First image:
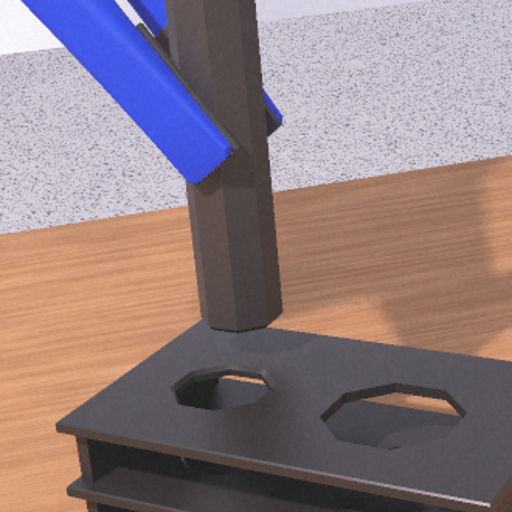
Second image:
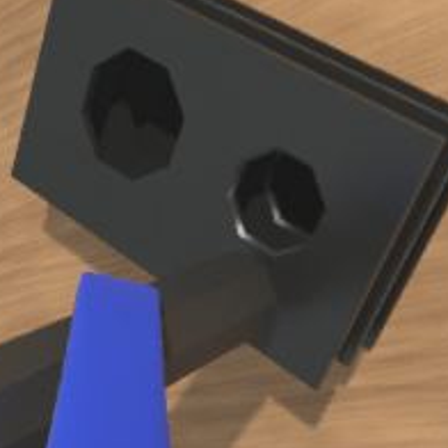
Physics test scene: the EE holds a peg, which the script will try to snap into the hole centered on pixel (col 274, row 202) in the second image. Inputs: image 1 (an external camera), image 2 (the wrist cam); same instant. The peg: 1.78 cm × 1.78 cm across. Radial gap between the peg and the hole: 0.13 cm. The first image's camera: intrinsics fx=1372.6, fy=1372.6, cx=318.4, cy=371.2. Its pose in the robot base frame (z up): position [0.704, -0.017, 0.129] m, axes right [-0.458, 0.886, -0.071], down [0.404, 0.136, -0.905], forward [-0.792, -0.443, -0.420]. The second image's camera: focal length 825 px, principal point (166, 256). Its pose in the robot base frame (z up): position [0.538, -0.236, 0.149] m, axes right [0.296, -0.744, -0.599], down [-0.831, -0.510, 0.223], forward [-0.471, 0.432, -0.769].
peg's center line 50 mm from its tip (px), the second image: (79, 370)
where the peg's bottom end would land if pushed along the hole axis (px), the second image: (261, 282)
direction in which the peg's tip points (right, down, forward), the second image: [0.60, -0.22, 0.77]

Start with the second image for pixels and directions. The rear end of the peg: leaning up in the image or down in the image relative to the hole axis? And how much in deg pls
0 deg
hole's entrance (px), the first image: (222, 386)
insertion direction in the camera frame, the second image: [0.60, -0.22, 0.77]
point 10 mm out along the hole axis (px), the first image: (217, 345)
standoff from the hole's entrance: 8 mm
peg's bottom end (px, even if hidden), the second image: (240, 292)

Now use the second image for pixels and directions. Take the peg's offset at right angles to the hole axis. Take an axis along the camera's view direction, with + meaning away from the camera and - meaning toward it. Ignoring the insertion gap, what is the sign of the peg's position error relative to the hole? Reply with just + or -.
+
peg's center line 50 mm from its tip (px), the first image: (220, 107)
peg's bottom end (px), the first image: (242, 319)
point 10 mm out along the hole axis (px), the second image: (249, 210)
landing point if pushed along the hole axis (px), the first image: (245, 352)
